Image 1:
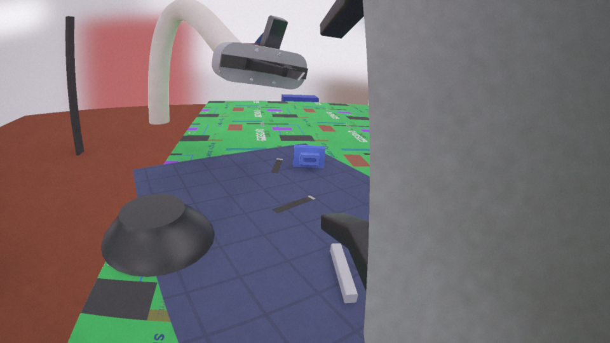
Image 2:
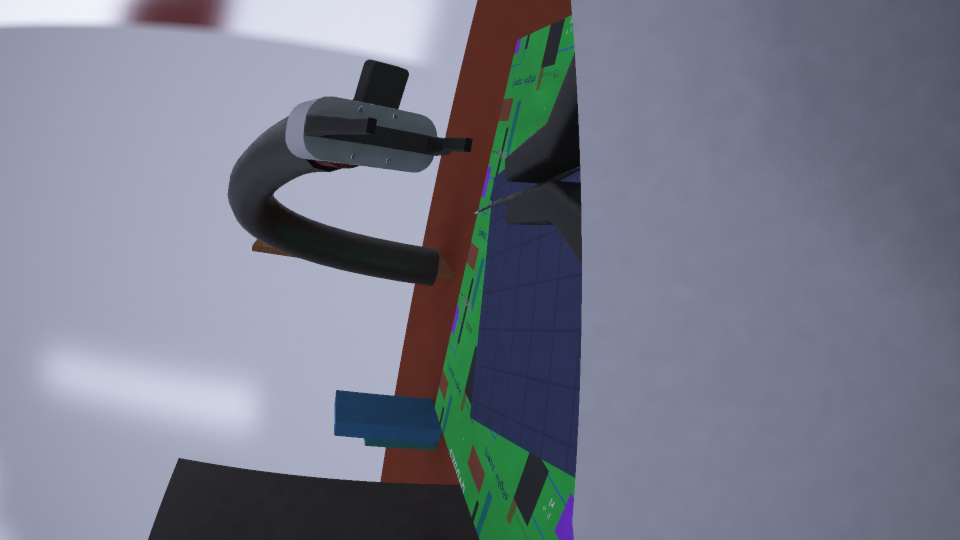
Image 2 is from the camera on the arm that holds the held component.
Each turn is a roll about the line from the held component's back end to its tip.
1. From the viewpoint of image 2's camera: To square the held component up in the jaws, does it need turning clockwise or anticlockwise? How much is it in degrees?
Clockwise, 29 degrees
